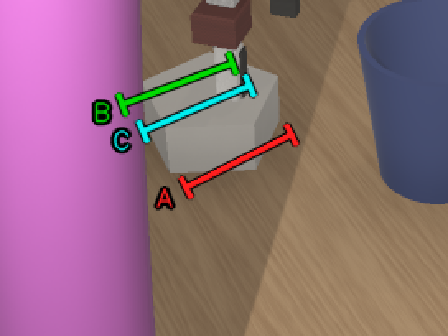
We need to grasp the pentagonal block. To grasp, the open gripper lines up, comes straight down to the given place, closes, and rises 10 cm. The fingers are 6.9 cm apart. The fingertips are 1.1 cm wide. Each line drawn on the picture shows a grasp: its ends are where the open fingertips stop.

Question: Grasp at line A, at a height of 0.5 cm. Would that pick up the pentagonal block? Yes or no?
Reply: No
